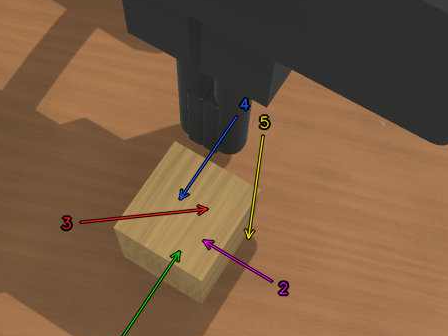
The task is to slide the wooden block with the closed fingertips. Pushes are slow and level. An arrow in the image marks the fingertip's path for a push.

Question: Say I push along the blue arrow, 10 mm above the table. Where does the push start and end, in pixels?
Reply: From (236, 116) to (180, 198)

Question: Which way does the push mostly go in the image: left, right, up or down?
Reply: down

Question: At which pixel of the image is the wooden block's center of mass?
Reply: (188, 225)

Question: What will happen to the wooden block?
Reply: It slides, and turns counterclockwise by about 15° (seen from above).
